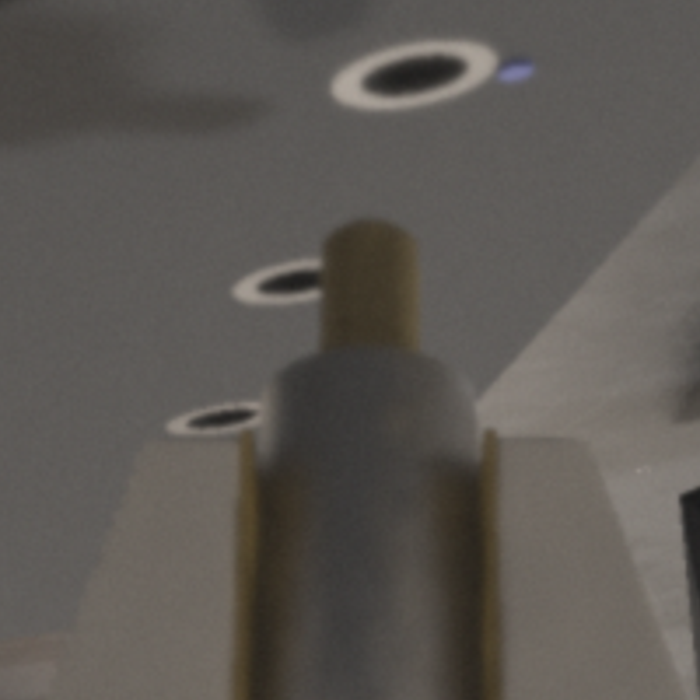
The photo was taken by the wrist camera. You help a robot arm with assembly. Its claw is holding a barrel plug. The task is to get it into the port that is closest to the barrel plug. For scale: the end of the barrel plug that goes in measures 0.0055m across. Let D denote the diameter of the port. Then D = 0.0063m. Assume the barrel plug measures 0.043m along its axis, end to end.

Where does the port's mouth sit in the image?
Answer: (414, 75)

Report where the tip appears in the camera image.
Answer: (370, 238)

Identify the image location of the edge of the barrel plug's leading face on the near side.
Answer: (367, 218)

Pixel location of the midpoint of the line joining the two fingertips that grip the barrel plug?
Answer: (368, 472)

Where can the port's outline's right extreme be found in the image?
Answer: (469, 64)

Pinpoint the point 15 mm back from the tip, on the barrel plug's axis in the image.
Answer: (369, 470)

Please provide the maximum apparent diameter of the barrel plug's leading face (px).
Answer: 68

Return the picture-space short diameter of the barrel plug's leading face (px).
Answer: 40

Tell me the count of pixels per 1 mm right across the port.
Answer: 17.8

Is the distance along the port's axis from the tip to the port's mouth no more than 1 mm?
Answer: no

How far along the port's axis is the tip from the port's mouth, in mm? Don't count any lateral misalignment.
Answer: 8 mm

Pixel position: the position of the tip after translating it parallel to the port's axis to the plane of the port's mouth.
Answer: (346, 110)

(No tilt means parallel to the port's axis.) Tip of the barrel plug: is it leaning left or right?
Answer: Right.

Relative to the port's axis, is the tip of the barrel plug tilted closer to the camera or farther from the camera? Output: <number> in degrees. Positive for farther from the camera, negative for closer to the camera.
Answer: +19

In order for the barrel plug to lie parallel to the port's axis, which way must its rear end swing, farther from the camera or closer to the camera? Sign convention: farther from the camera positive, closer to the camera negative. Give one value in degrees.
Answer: +19

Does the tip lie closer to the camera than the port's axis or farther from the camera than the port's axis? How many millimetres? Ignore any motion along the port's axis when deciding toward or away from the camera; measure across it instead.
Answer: 4 mm farther

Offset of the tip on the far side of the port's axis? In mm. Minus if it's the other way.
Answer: +4

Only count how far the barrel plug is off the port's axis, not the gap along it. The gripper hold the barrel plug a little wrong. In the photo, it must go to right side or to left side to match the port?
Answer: Right side

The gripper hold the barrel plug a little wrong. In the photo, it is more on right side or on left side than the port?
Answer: Left side
